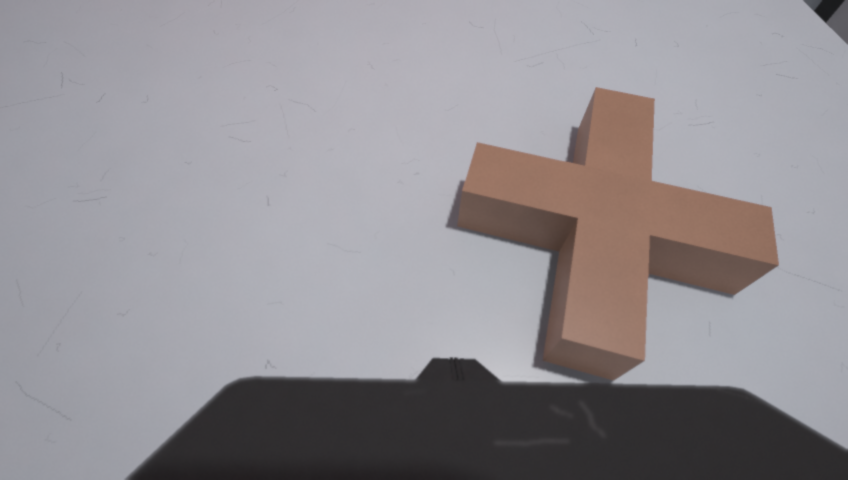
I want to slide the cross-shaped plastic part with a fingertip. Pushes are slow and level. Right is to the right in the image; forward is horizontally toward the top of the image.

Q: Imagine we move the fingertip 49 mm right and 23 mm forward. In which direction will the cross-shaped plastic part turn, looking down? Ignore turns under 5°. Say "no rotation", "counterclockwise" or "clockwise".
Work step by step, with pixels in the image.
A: The push goes from (453, 366) to (600, 296).
In the image, it goes mostly right.
The center of mass is at (603, 217).
The push's line passes below the center of mass.
Pushing right, below the center of mass, turns it counterclockwise.
Answer: counterclockwise
